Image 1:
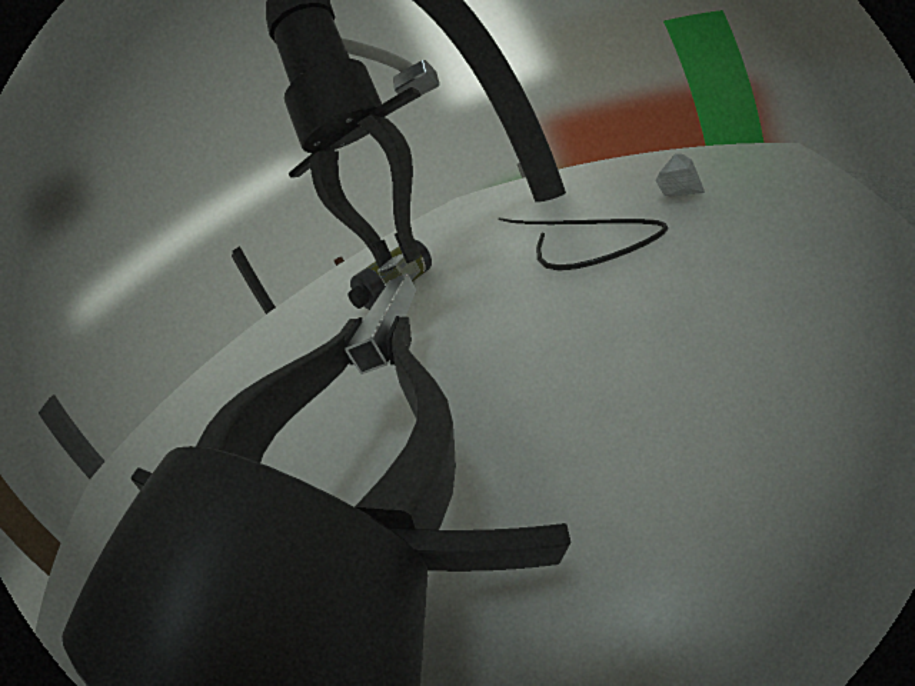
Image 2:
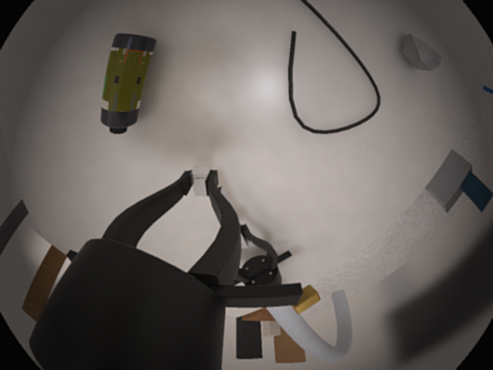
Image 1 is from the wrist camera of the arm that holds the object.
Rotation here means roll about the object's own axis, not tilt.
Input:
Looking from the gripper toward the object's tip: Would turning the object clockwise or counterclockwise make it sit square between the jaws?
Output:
clockwise
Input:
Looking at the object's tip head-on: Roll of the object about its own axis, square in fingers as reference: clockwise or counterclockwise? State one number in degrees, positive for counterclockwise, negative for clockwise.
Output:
-21
